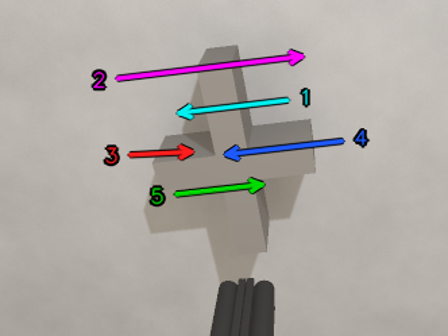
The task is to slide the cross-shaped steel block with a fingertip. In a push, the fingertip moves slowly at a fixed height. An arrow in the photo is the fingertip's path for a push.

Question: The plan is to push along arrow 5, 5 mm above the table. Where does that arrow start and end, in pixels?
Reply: From (176, 194) to (261, 184)

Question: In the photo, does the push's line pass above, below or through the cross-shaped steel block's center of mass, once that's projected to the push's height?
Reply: Below it

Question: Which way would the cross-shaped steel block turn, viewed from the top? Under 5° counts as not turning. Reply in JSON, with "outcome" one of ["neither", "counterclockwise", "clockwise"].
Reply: {"outcome": "counterclockwise"}
